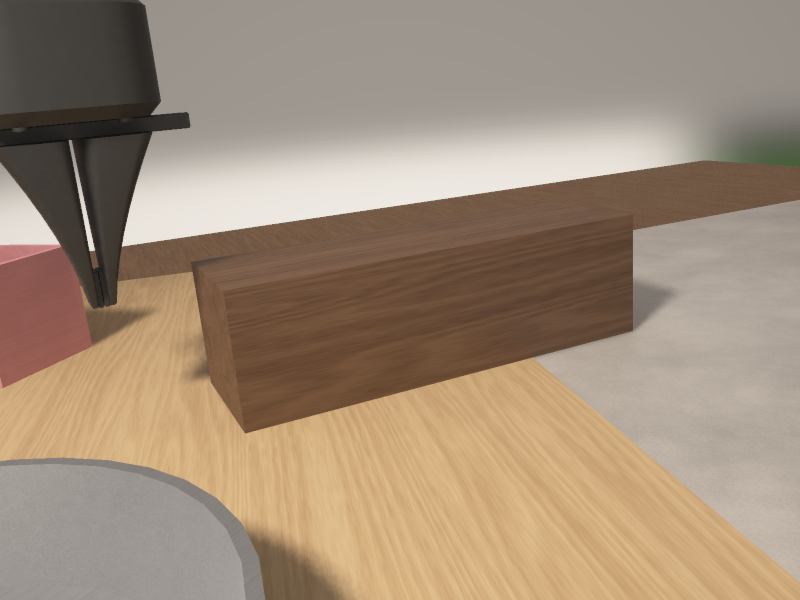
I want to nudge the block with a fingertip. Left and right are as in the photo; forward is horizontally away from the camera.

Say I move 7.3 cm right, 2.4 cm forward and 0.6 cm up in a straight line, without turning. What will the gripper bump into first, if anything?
The block
